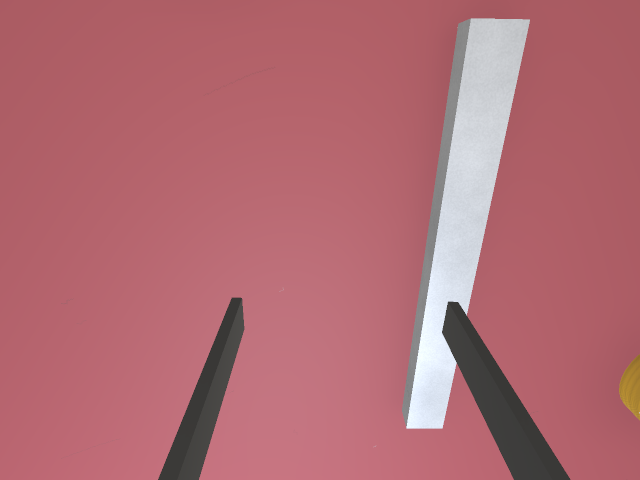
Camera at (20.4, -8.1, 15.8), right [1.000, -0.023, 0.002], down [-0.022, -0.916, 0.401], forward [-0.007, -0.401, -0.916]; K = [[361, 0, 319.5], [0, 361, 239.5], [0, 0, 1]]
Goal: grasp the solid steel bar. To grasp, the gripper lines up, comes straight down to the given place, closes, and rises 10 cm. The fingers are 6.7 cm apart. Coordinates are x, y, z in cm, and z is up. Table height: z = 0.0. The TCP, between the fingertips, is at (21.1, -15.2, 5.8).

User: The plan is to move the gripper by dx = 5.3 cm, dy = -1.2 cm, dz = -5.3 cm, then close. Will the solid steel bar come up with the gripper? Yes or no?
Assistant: Yes

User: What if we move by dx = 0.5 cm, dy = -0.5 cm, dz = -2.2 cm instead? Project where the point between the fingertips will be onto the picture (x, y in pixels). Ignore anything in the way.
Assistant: (352, 291)

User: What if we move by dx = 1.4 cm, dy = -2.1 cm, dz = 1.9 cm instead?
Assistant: (394, 406)
